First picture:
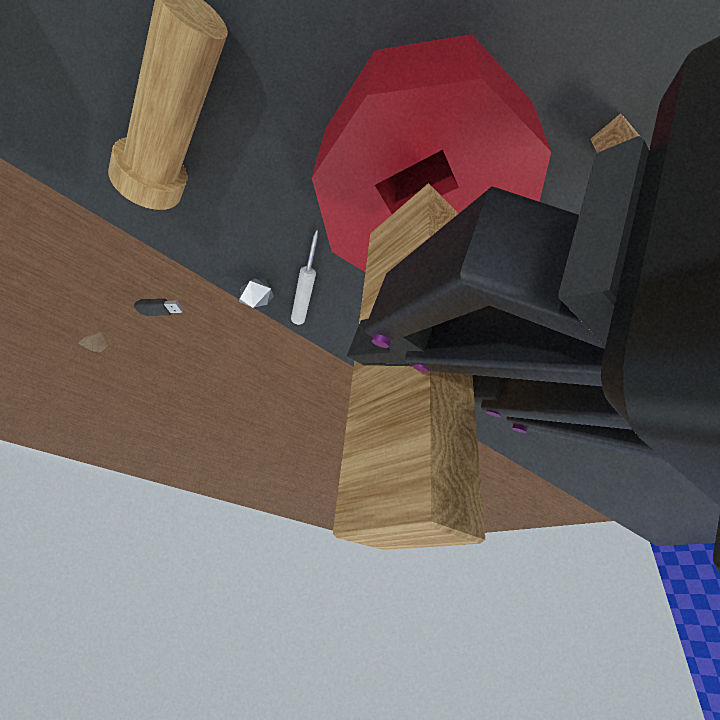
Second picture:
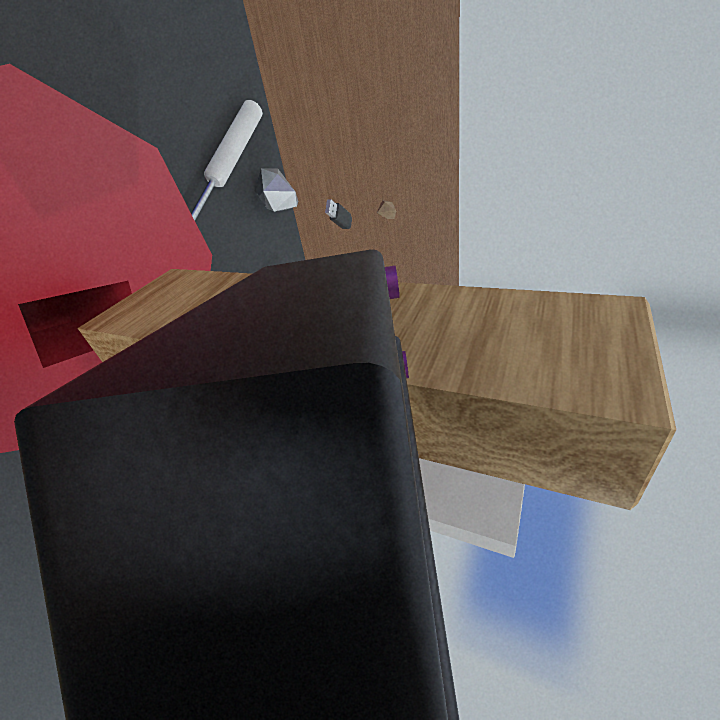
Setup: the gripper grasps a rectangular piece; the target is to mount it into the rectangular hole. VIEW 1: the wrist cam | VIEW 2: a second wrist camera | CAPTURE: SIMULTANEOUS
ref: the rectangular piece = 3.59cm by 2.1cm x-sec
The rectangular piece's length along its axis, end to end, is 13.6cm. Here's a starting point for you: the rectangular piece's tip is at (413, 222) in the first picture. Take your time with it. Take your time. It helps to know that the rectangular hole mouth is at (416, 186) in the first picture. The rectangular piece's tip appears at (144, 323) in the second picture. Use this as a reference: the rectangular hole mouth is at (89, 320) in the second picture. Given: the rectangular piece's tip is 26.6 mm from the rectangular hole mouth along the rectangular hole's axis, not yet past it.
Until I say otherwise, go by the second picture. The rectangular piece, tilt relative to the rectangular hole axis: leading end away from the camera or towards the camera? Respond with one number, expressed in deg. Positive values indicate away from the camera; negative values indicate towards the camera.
-1

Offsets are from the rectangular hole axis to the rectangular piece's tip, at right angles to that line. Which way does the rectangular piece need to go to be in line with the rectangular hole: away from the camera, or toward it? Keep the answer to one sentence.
It needs to go toward the camera.

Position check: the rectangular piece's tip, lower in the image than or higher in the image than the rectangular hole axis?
higher

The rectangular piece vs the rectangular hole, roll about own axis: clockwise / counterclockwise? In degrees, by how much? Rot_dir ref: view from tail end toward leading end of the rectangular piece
17° counterclockwise
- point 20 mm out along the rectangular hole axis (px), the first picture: (416, 210)
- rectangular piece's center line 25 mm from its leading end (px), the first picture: (412, 259)
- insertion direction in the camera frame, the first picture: [0.08, -0.82, 0.57]
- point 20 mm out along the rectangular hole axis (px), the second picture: (126, 326)
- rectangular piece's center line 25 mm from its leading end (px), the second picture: (200, 331)
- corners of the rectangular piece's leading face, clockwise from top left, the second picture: (80, 328), (168, 272), (192, 319), (117, 379)
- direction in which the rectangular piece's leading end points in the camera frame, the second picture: [-0.91, -0.14, 0.40]
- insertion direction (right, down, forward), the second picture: [-0.90, -0.14, 0.41]
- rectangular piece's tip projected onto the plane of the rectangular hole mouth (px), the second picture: (93, 316)
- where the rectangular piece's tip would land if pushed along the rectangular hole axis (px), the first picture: (413, 190)

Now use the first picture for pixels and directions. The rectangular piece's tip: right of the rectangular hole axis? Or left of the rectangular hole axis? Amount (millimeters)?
1.3 mm left
